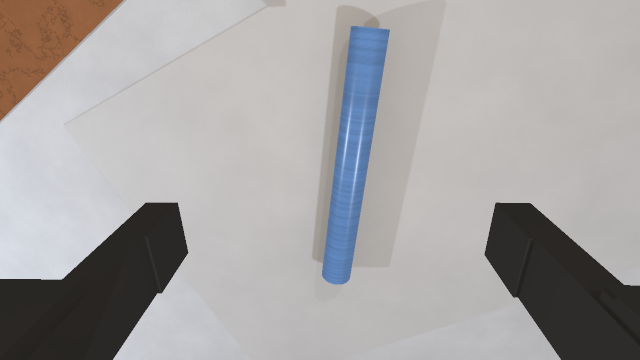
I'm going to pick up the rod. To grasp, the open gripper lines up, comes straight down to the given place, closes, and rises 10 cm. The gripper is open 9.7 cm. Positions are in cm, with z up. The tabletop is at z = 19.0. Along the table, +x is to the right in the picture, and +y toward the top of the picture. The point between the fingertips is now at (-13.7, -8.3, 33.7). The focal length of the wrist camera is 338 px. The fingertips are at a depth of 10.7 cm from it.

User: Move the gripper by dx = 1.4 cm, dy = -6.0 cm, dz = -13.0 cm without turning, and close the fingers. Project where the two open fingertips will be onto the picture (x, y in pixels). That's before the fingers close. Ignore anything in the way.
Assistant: (285, 203) and (417, 204)

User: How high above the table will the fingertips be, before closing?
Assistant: 1.7 cm

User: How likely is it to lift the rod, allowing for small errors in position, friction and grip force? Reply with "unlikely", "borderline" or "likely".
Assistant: borderline

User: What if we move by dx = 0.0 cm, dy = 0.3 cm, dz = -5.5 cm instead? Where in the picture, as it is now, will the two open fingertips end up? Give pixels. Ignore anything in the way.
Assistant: (230, 159) and (439, 158)

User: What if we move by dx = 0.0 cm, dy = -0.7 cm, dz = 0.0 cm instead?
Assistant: (187, 246) and (484, 248)

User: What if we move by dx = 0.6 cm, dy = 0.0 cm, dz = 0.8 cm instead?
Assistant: (192, 241) and (520, 243)

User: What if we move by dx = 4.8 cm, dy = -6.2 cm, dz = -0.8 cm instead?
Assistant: (330, 347) and (570, 352)

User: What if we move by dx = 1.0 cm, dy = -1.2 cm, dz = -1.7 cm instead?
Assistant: (232, 231) and (491, 232)

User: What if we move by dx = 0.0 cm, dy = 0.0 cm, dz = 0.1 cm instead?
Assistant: (182, 229) and (490, 230)

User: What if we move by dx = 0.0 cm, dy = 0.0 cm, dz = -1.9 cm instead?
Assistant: (203, 201) and (467, 201)

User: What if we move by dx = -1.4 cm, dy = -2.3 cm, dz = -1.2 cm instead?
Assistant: (169, 262) and (423, 264)
